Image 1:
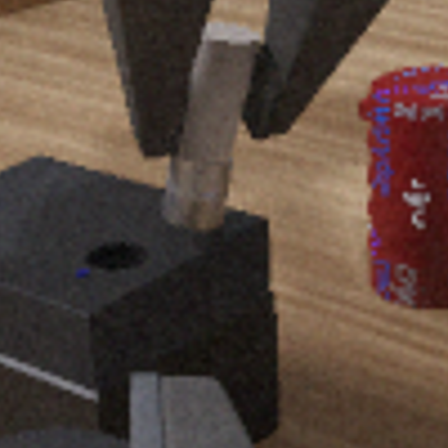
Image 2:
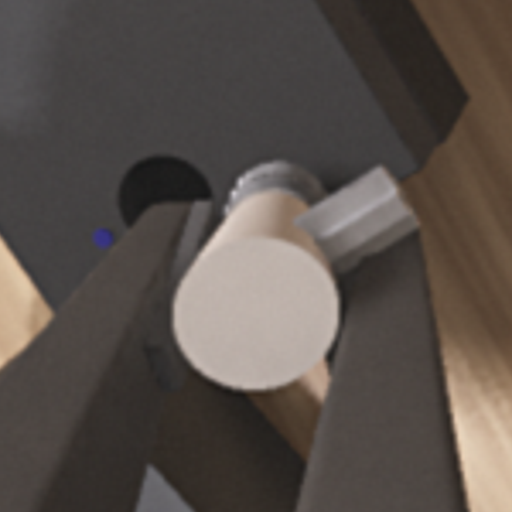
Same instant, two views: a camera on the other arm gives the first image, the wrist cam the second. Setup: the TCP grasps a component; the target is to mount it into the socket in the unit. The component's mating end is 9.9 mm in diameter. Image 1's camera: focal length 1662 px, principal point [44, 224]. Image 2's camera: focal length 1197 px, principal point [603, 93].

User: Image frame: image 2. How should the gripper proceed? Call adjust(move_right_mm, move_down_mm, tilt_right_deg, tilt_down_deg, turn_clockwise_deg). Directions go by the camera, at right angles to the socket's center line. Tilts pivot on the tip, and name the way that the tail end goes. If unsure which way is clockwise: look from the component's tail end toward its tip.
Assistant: adjust(-13.0, 0.4, -12, 1, 0)
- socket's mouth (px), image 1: [117, 256]
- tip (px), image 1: [192, 219]
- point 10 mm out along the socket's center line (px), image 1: [113, 198]
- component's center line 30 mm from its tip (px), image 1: [219, 36]
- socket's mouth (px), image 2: [165, 201]
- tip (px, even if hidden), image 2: [279, 208]
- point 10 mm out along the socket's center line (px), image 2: [129, 230]
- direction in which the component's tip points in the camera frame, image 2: [-0.20, -0.18, 0.96]
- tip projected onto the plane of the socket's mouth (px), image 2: [288, 198]
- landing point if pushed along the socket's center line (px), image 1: [193, 240]
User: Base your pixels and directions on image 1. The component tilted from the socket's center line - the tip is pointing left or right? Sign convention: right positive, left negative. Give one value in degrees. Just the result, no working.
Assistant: -11
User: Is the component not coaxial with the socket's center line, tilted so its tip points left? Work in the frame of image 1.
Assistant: yes
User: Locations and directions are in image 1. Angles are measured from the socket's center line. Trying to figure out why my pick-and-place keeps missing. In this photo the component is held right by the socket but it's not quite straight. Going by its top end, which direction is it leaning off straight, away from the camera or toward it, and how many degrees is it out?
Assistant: Away from the camera, 4°
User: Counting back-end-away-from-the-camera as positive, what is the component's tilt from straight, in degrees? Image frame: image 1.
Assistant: 4 degrees
